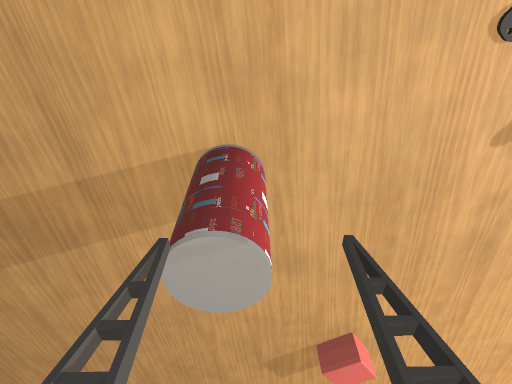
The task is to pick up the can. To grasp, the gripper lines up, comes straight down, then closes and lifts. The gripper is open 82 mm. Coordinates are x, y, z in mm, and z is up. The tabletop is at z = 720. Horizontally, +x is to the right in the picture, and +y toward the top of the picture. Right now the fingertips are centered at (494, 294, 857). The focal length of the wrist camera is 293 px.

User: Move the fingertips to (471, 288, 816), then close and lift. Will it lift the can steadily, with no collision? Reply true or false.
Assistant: false
